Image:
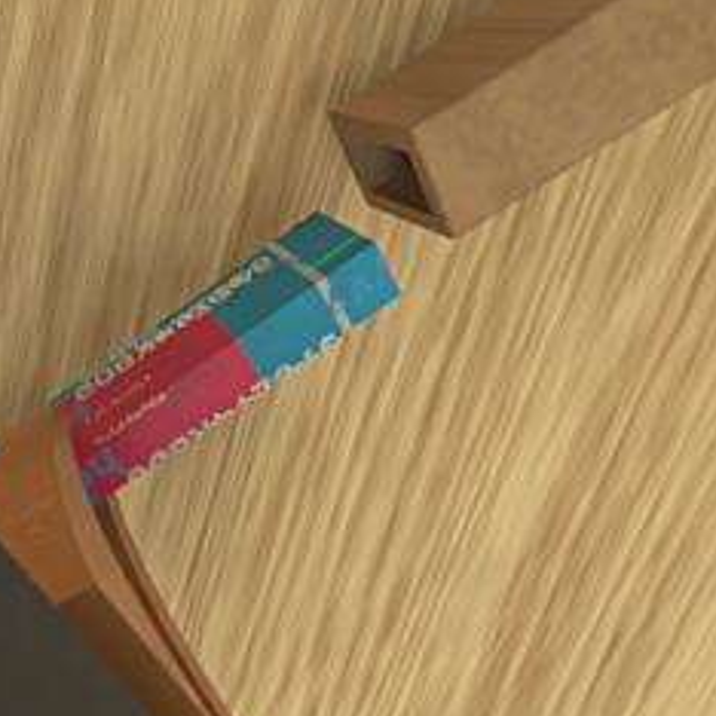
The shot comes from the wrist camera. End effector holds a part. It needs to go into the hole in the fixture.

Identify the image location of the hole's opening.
(386,173)

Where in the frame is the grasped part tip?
(357,250)

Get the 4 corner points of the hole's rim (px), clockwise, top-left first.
(342,134), (407,151), (434,217), (368,192)

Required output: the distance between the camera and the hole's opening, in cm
14.1 cm

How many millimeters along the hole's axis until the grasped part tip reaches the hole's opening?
8.0 mm

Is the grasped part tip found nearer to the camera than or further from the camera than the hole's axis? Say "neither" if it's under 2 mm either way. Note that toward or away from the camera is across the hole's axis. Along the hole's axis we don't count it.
neither

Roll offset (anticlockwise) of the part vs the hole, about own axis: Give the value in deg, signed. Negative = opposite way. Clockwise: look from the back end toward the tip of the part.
-2.4

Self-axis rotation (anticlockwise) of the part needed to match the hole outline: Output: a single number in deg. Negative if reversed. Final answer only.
2.4

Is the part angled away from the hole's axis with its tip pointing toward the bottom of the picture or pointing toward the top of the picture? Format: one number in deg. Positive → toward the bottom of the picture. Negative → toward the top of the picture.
-3.1

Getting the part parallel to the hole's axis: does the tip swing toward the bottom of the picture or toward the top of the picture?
Down

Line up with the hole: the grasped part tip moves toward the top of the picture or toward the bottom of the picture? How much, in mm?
6.6 mm up

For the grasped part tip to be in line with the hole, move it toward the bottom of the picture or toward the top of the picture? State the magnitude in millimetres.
6.6 mm up

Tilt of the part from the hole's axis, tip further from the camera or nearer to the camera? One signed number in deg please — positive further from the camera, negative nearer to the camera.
-1.9

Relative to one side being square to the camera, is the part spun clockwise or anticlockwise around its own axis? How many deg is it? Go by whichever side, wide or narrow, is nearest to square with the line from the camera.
27.1° clockwise
